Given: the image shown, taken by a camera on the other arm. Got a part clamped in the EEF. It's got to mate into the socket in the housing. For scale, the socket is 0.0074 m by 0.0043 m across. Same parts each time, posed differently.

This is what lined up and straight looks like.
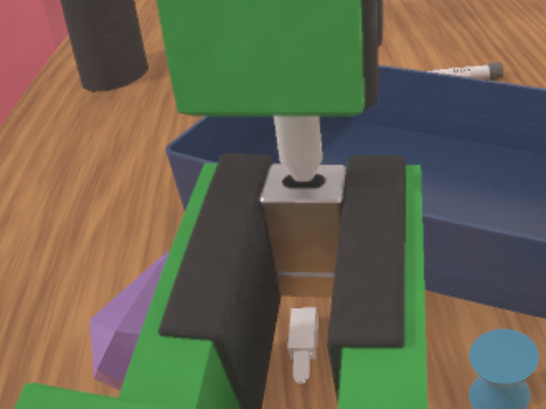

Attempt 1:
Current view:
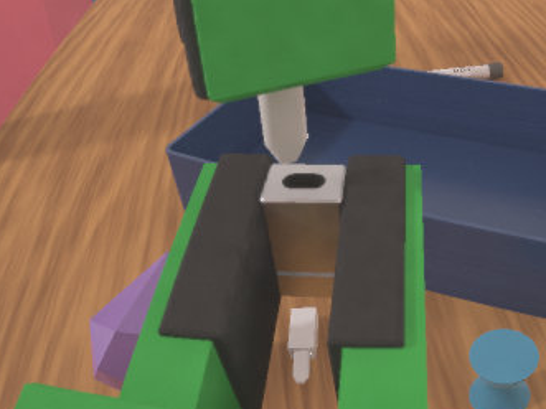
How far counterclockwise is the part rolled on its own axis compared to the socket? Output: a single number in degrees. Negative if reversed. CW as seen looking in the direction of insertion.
25
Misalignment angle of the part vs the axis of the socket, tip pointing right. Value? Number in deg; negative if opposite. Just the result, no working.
0
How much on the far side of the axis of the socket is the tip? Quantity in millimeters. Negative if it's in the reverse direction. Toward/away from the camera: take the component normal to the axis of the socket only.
0.5
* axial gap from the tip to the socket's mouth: 4.2 mm

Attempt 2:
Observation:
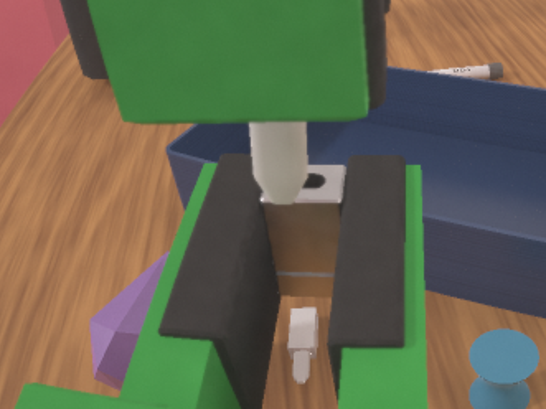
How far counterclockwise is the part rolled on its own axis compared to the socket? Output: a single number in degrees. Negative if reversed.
-1
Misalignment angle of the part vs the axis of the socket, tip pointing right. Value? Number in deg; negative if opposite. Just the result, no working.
-4
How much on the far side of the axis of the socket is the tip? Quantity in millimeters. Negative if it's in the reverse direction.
-18.6
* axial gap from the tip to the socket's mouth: 11.1 mm

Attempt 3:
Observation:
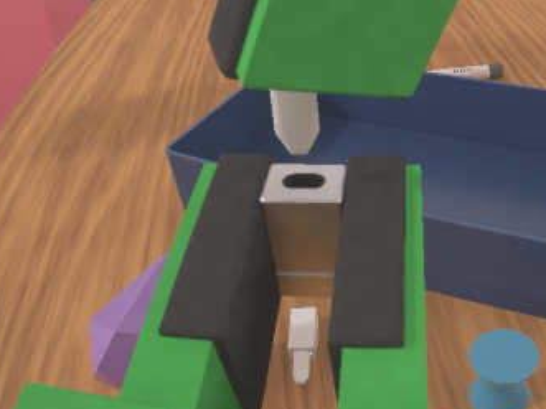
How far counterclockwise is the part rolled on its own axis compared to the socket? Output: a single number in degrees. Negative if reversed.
0
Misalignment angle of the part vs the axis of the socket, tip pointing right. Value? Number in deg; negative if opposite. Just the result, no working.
0
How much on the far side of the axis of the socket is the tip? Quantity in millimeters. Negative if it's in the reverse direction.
-0.1
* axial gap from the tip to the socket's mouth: 6.1 mm

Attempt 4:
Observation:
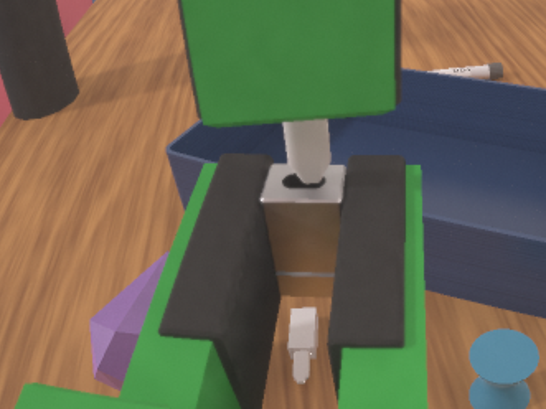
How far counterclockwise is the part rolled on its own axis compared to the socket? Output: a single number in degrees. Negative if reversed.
5
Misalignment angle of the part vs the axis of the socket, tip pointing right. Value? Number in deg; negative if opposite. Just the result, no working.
0
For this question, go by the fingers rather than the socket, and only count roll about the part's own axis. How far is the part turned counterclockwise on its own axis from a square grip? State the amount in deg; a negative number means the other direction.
-4
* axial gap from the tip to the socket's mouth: 0.2 mm
